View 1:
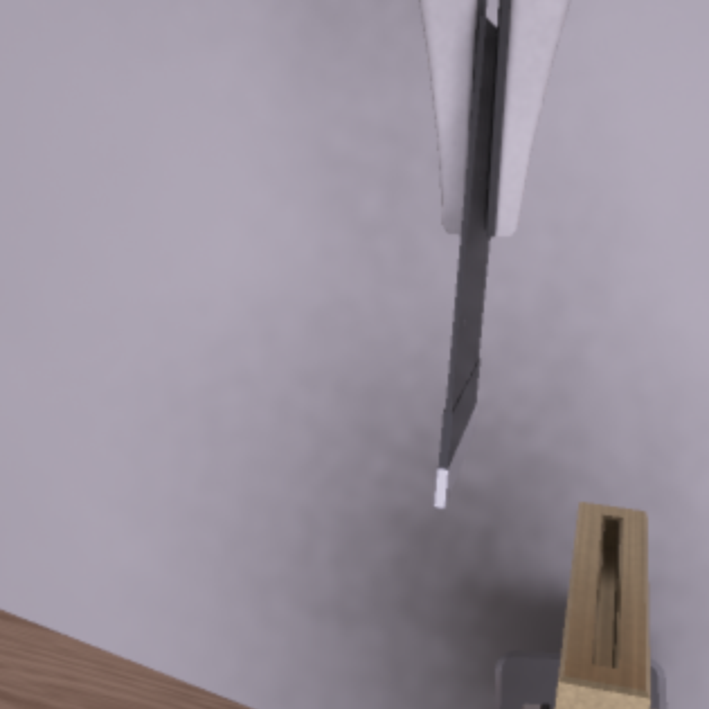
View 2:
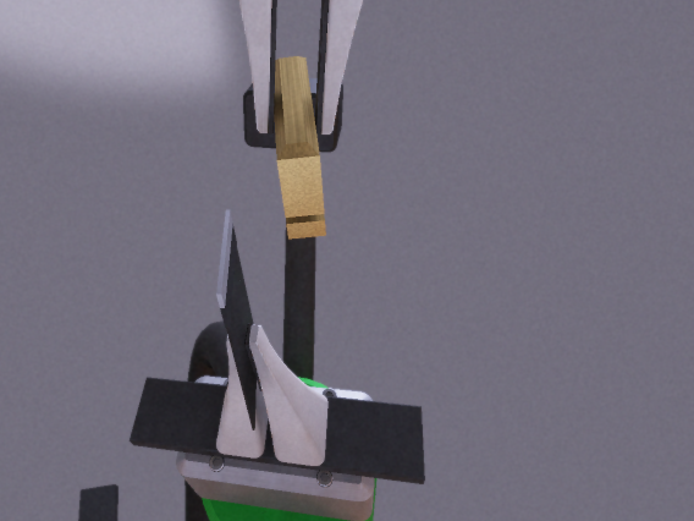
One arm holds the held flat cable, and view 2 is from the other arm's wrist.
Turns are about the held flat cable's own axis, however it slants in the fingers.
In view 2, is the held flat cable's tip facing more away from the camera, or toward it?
toward
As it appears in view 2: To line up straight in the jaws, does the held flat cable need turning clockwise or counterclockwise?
clockwise
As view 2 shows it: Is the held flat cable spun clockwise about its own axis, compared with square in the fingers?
no
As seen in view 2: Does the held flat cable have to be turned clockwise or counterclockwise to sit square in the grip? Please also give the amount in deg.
clockwise, 8 deg
